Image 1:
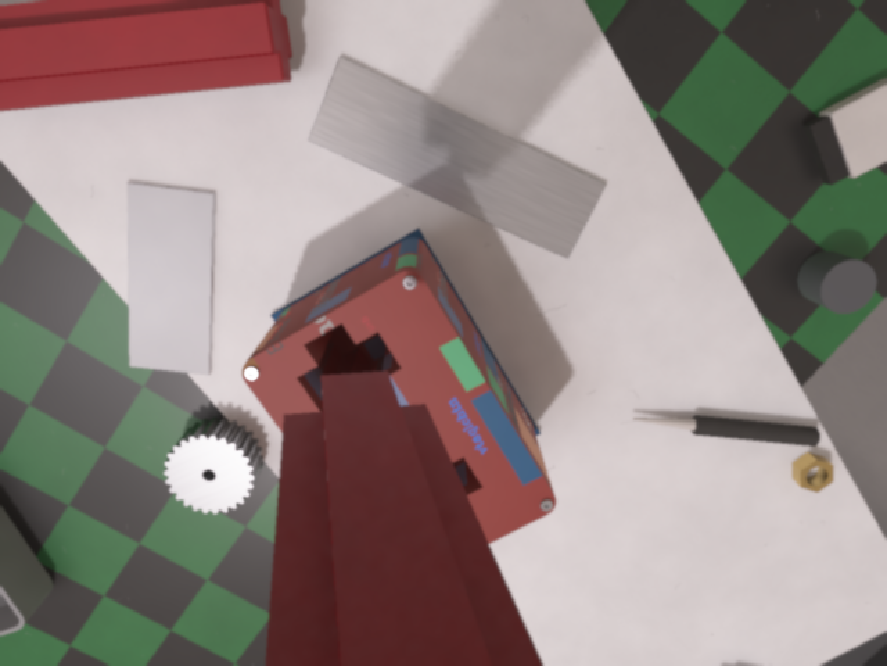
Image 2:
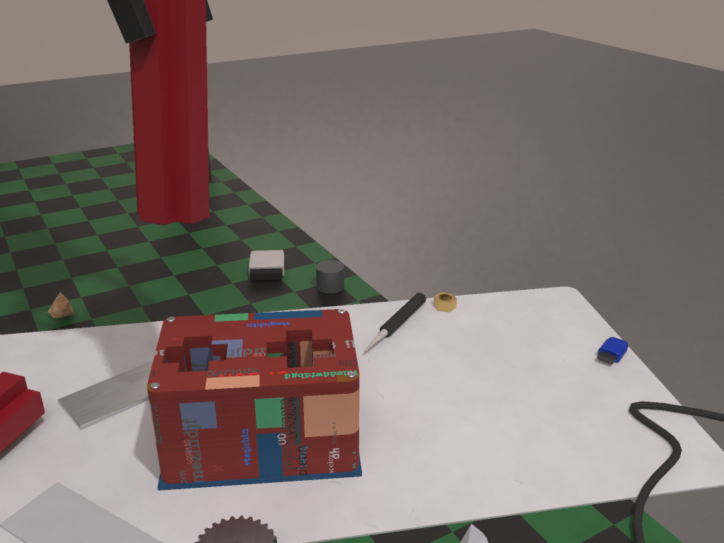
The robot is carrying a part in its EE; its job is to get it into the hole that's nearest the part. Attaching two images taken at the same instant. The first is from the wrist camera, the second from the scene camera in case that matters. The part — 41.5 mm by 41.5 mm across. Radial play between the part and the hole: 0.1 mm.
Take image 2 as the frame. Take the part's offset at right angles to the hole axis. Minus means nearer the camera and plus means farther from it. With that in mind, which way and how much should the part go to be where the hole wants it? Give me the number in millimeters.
-21 mm

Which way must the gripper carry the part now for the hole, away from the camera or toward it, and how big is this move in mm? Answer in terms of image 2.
Toward the camera, 21 mm.

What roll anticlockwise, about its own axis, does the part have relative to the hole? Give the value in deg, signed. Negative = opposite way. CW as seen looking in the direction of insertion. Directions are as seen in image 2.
-30

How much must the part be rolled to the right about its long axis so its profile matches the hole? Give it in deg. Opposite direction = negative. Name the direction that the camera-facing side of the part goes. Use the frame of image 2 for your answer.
30

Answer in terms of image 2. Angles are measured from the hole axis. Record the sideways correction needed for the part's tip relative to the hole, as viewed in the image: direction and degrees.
Right, 5°

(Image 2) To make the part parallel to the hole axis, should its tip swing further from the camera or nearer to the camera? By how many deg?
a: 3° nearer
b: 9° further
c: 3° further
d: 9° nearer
b

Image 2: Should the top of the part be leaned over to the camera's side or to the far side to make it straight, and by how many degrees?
To the camera's side, 9 degrees.
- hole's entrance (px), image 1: [349, 373]
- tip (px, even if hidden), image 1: [356, 437]
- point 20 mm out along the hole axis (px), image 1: [343, 391]
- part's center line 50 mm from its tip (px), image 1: [372, 528]
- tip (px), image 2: [173, 217]
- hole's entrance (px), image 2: [195, 353]
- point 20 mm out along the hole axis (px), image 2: [192, 328]
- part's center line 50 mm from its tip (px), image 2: [170, 138]
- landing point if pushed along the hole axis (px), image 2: [188, 337]
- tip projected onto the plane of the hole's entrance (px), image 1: [379, 338]
